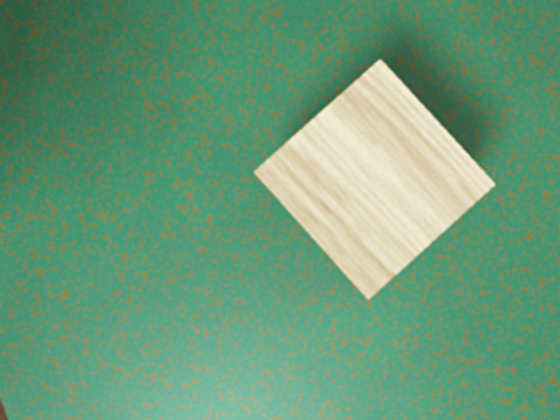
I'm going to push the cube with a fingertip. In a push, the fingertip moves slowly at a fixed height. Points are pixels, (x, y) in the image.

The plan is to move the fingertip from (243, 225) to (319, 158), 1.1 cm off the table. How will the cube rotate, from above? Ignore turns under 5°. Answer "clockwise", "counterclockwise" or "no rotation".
clockwise
